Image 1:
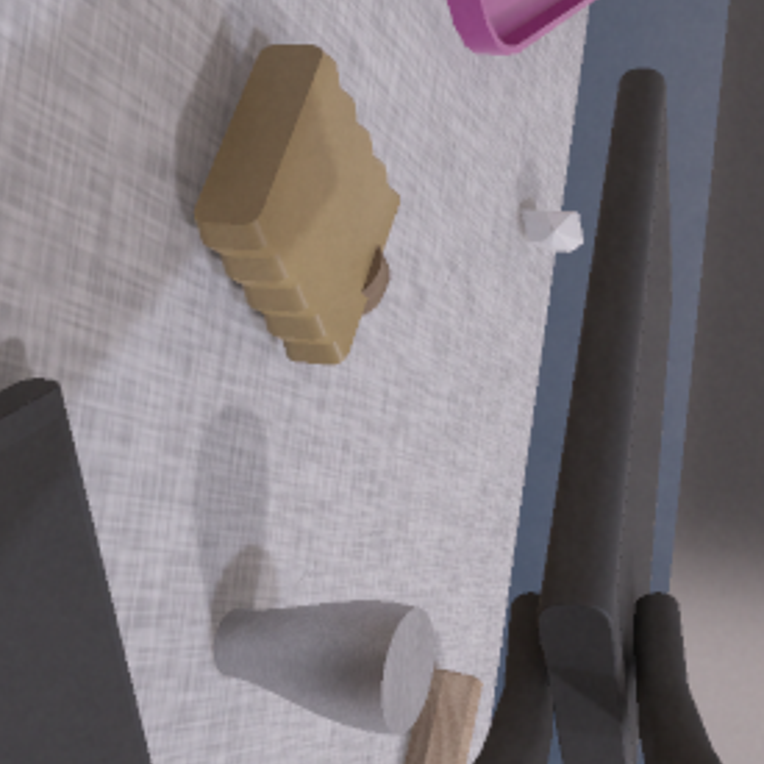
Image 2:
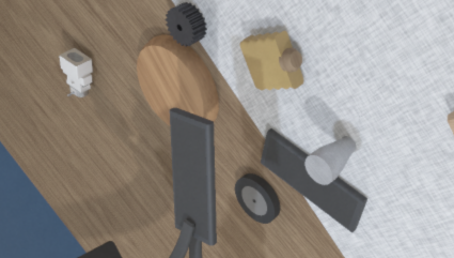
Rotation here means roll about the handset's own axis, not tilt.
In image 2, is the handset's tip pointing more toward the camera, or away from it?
toward

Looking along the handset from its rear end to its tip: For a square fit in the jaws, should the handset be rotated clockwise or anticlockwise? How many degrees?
clockwise, 5°
